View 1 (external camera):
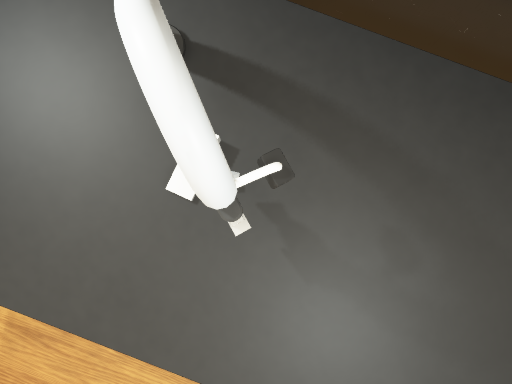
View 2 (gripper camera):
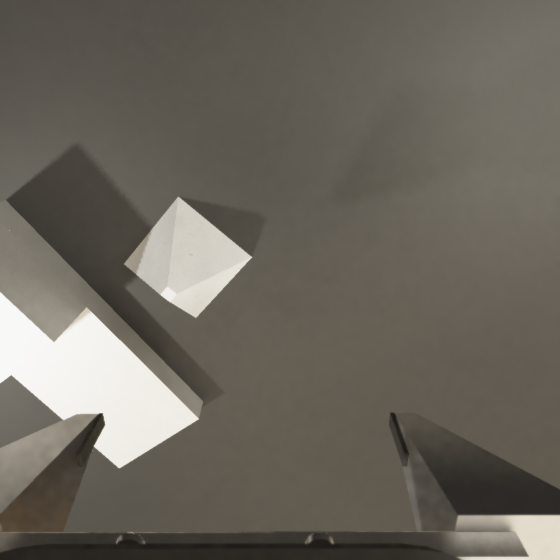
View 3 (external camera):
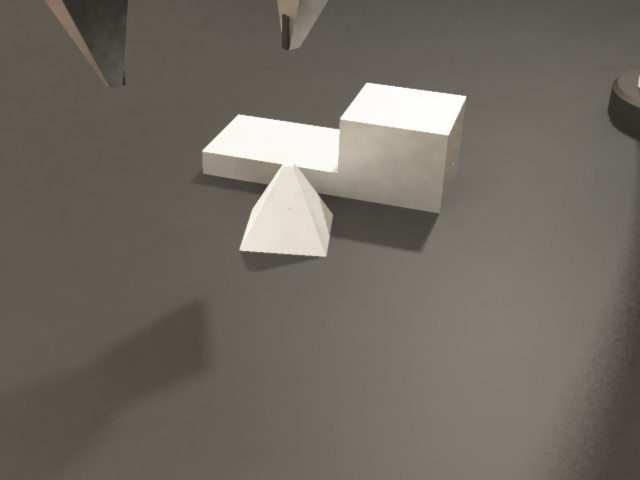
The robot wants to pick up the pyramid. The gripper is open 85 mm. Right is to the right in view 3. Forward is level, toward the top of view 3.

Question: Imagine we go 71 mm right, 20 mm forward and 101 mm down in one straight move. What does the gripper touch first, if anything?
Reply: The stepped solid steel block
